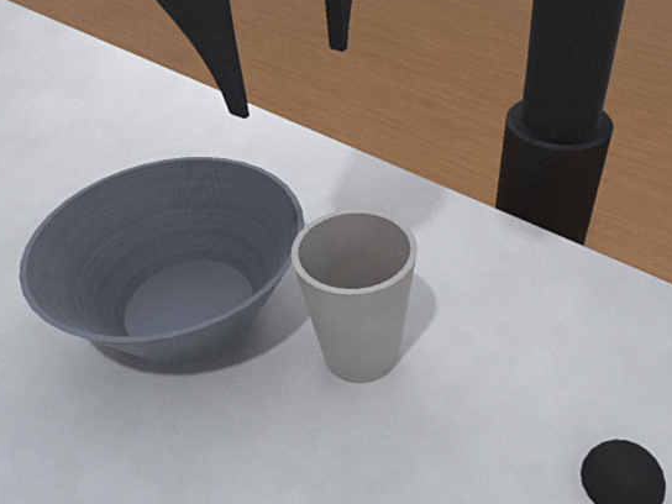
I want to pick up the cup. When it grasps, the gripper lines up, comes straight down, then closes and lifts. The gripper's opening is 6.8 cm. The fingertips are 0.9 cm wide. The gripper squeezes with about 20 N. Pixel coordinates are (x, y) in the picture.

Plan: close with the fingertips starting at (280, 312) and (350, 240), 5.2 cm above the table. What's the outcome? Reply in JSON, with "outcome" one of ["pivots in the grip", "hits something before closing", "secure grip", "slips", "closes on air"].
{"outcome": "slips"}
